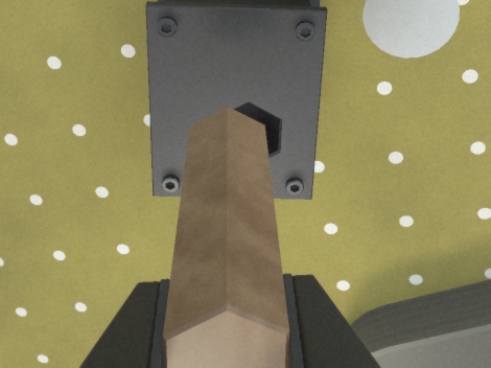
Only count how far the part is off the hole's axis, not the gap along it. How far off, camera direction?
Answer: 12 mm too close to the camera.
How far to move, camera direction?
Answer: 12 mm away from the camera.
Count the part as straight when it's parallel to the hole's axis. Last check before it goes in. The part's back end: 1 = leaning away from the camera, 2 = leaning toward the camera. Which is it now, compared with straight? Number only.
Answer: 2
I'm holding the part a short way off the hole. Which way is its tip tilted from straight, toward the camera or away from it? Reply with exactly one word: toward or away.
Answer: away
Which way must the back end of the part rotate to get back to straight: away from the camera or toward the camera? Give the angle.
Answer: Away from the camera, 2.9°
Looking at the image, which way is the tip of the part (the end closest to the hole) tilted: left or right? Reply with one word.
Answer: left
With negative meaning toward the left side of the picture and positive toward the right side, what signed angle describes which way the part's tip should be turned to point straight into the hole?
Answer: +2.8°
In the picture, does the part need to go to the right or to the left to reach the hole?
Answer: It needs to go to the right.
